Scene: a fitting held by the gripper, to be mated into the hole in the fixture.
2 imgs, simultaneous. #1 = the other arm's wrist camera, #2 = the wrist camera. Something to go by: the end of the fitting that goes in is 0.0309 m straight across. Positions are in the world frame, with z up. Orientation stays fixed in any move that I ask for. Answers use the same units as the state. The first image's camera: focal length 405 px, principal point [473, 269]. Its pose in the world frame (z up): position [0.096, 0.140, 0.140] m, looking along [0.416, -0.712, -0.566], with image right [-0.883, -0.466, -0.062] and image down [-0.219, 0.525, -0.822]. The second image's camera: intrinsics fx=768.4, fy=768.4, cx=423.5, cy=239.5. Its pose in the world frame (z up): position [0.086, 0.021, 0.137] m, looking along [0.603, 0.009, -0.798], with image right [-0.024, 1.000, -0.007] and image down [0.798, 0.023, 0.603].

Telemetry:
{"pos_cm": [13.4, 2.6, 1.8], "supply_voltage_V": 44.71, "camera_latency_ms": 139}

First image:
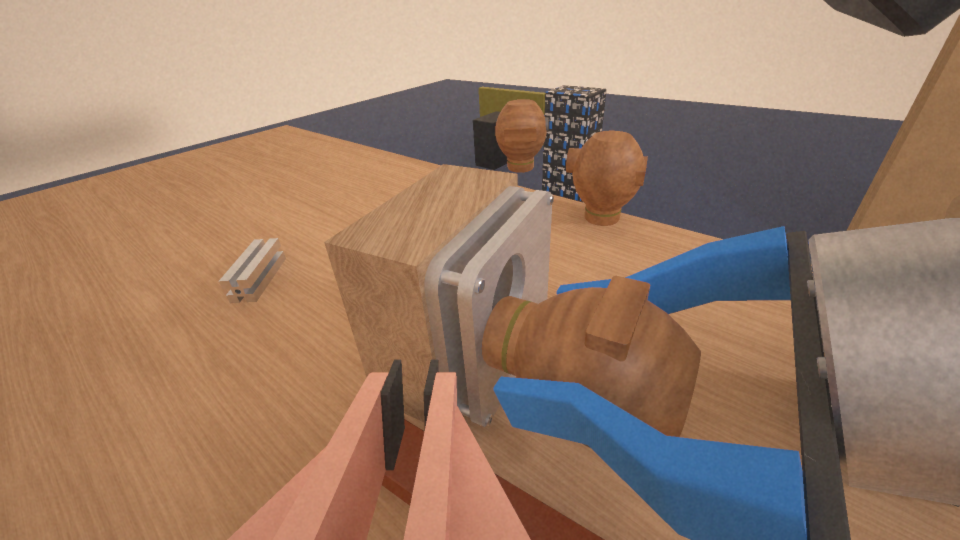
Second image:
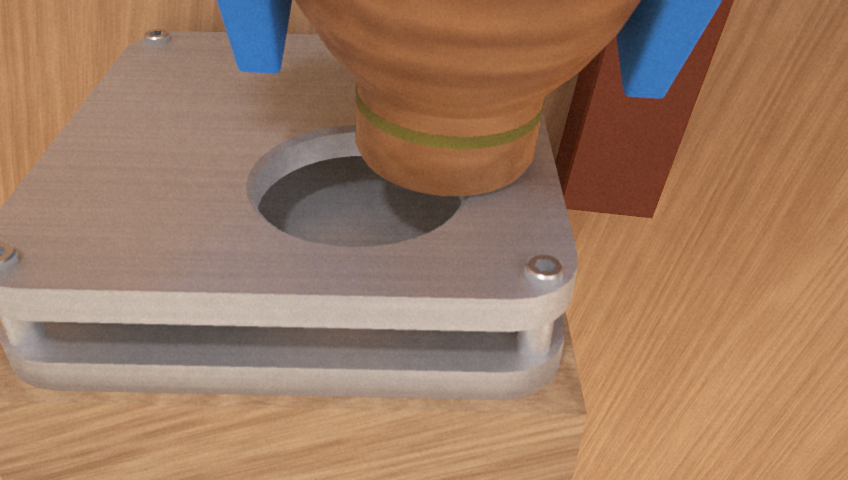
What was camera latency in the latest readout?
139 ms
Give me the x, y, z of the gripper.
[13.4, 2.6, 1.8]
